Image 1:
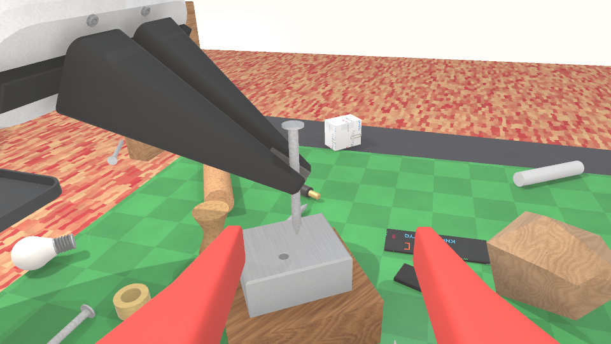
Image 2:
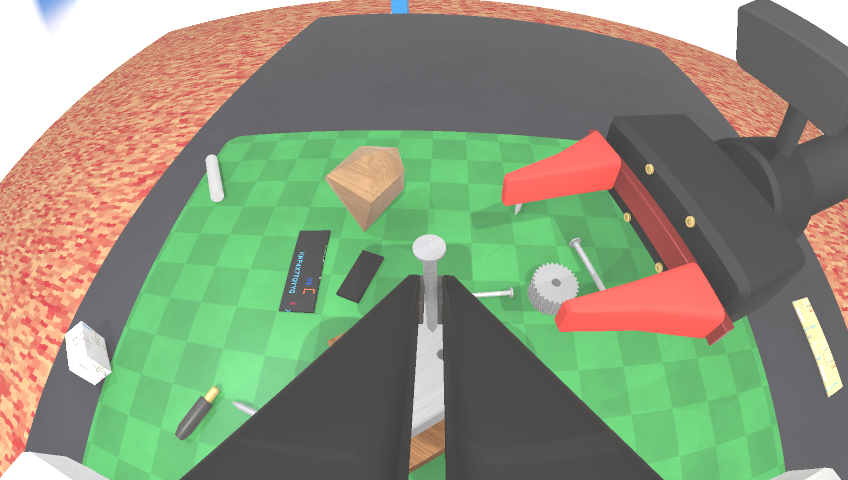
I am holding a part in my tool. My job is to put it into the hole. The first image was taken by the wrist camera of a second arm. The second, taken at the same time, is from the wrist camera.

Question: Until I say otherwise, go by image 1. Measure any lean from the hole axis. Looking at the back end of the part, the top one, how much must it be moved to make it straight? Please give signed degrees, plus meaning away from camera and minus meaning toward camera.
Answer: -1.5°
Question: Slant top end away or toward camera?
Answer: toward
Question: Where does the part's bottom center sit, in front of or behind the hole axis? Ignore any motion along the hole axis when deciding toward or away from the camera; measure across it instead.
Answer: Behind
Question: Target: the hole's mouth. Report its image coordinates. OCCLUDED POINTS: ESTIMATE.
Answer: (283, 255)
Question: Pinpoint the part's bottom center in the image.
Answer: (297, 235)
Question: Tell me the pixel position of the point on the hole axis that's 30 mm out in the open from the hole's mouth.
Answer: (280, 205)
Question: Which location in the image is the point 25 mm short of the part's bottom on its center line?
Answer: (295, 191)
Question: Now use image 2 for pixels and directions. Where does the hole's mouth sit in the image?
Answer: (442, 353)
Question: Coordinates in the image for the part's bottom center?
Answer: (432, 331)
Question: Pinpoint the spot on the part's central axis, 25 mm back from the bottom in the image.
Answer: (431, 303)
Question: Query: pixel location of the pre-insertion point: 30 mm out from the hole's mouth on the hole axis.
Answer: (445, 324)
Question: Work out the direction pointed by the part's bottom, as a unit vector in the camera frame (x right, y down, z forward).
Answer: [0.04, 0.64, 0.77]
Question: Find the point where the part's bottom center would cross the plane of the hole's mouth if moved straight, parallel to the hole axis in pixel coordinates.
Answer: (432, 341)
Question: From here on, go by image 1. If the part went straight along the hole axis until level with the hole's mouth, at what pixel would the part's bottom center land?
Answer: (297, 251)
